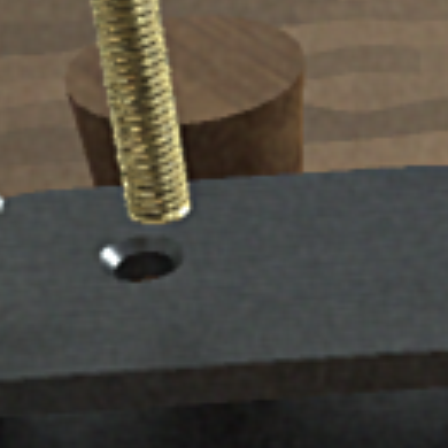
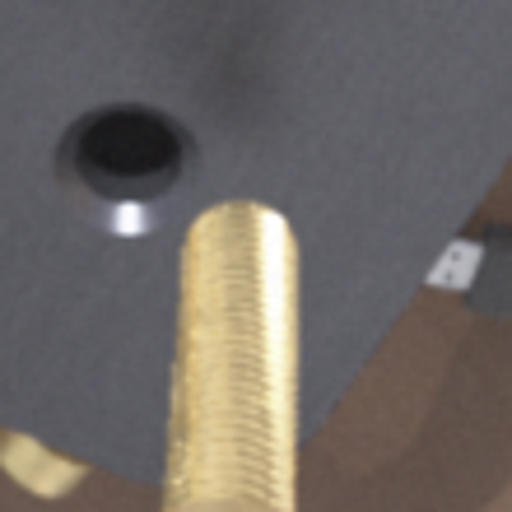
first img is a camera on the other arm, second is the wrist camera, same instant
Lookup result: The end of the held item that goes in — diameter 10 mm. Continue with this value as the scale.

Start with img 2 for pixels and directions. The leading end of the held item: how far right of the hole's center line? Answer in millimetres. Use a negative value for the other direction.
10.6

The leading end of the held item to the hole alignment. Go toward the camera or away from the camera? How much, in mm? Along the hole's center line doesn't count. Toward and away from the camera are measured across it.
away, 0.7 mm
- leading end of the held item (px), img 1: (159, 210)
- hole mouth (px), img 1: (142, 258)
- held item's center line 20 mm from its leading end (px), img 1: (140, 94)
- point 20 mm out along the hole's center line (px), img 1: (125, 152)
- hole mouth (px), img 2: (128, 169)
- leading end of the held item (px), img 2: (240, 246)
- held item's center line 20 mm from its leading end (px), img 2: (234, 377)
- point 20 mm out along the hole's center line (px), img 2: (119, 283)
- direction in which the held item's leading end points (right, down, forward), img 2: [0.04, -0.60, 0.80]
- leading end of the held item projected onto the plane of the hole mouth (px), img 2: (239, 166)
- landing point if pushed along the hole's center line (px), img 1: (170, 286)

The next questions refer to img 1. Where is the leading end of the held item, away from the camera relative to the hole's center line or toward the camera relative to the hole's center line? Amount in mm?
toward, 9.9 mm

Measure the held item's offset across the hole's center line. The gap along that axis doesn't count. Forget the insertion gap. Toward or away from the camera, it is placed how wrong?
Too much toward the camera
